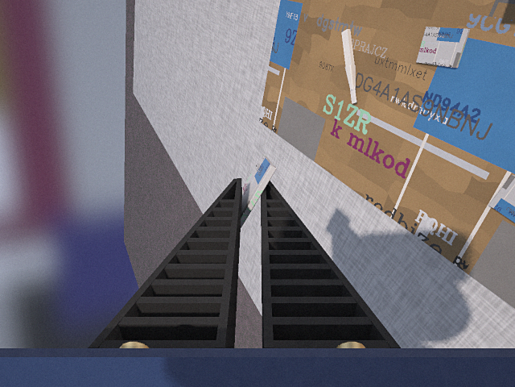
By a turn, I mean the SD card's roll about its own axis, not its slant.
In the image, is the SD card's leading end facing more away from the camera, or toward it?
Away
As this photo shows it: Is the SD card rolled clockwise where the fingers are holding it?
Yes
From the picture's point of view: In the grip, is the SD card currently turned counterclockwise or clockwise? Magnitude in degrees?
Clockwise, 31 degrees
